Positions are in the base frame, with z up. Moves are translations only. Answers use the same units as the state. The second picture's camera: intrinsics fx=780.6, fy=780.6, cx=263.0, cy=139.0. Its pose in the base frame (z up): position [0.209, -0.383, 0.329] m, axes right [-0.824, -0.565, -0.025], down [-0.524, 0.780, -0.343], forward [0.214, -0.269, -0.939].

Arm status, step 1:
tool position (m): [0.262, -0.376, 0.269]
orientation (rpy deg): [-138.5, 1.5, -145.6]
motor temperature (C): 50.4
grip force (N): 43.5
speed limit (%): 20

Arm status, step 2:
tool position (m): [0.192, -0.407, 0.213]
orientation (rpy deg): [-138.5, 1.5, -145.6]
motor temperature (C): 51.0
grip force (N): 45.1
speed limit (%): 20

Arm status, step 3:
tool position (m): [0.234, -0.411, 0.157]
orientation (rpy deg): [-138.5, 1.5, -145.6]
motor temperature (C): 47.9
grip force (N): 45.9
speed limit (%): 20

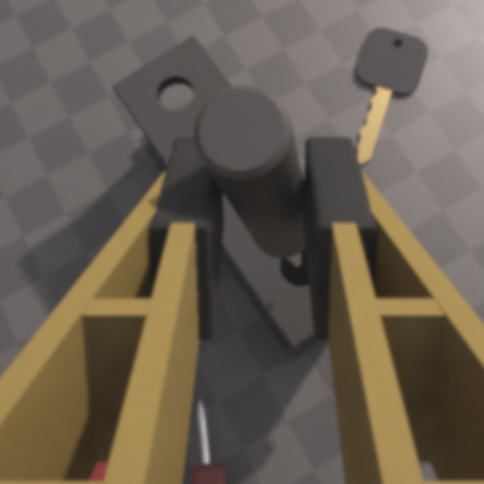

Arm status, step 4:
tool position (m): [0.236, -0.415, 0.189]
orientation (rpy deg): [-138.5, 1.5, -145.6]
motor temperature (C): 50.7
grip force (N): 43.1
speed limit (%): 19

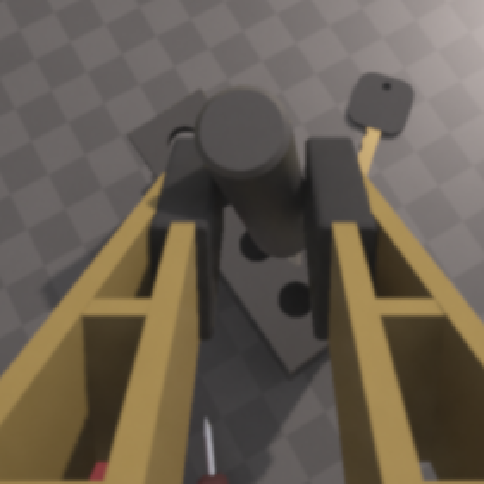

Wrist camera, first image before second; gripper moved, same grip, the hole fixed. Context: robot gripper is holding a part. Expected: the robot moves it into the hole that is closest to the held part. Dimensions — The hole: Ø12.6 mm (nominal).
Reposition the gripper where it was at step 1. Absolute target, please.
[0.262, -0.376, 0.269]
